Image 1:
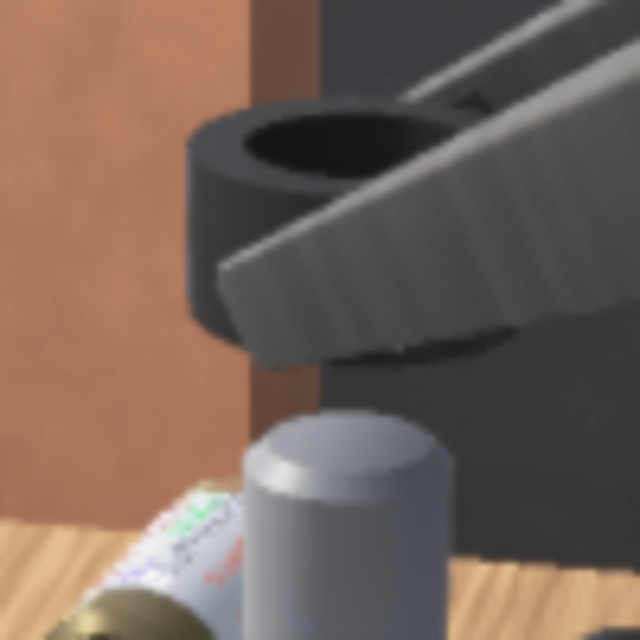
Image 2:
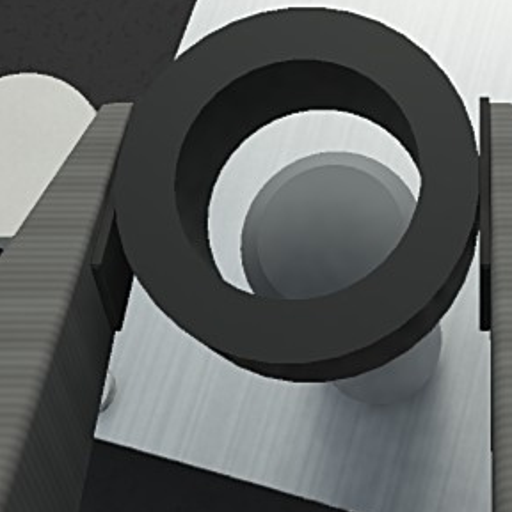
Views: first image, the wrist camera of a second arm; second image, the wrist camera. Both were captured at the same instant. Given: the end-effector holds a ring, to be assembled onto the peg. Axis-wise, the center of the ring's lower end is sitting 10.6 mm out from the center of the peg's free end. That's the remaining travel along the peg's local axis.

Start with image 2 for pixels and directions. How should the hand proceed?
Move the ring 0.6 mm up in the image. Then slide it straight on.
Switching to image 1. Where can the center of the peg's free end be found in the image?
[349, 441]
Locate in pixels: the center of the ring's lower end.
[358, 310]
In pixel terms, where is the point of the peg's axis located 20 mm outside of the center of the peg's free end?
[352, 190]
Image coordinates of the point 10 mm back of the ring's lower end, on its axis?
[360, 182]
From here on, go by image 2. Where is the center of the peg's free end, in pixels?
[330, 236]
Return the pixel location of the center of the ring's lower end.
[317, 214]
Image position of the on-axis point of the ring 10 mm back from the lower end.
[302, 184]
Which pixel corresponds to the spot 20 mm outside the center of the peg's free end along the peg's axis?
[303, 178]
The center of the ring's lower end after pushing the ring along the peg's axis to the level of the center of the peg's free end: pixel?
[331, 242]
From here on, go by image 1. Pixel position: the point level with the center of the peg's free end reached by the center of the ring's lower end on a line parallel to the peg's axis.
[356, 442]
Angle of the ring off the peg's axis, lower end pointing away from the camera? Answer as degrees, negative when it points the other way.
0
